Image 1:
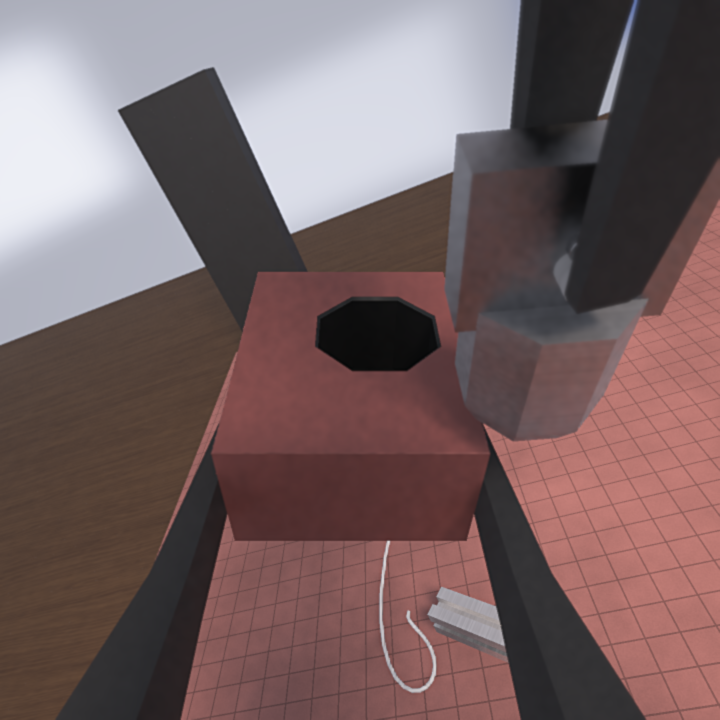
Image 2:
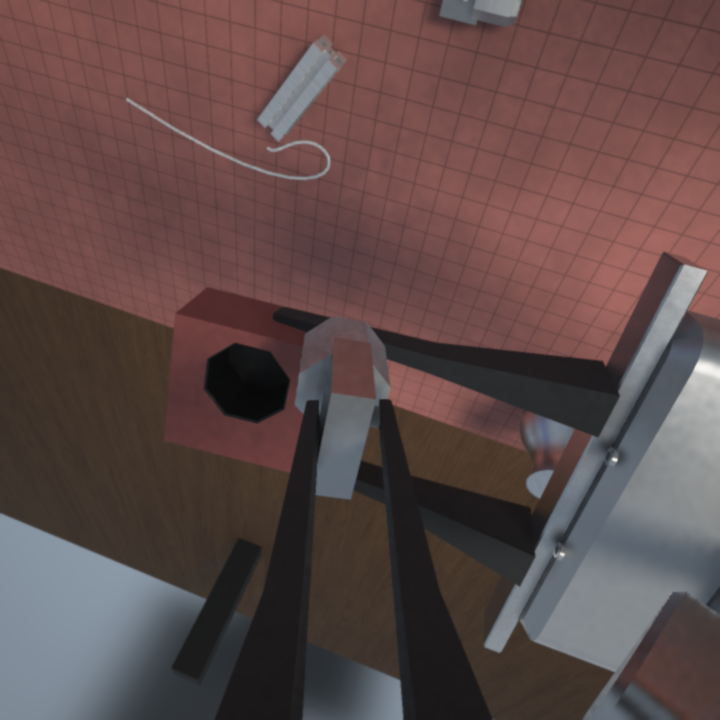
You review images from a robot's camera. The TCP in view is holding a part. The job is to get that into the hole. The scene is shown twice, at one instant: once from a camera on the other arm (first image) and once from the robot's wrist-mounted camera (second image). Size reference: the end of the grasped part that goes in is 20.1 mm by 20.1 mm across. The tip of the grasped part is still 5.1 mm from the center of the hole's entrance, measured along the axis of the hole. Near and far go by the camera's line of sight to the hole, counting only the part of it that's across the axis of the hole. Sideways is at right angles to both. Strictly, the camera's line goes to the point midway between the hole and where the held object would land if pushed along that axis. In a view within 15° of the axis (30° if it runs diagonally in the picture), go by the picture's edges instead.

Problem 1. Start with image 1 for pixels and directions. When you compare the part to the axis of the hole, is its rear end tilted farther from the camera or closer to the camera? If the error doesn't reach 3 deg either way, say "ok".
closer
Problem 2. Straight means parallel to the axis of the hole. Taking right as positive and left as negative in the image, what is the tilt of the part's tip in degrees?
2.4°
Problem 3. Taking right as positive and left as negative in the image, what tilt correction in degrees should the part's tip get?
-2.4°
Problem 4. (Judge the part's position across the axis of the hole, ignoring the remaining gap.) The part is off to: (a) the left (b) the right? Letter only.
b
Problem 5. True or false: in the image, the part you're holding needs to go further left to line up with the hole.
True
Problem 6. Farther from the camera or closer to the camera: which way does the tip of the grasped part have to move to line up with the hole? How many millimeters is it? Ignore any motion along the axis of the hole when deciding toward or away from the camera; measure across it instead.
farther, 18.8 mm
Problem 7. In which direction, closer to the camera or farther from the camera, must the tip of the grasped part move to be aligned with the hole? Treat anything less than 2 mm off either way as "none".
farther
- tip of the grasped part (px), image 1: (521, 397)
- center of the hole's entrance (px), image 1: (377, 330)
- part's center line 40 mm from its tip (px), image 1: (588, 154)
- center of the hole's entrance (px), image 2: (246, 384)
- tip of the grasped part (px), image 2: (342, 345)
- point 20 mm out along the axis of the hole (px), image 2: (223, 420)
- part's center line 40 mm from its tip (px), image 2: (341, 444)
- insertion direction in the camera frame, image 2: [0.11, -0.42, 0.90]
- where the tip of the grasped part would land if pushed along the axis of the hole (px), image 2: (344, 337)
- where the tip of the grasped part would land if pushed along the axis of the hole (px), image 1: (514, 420)
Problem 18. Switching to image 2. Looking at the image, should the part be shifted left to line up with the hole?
Yes
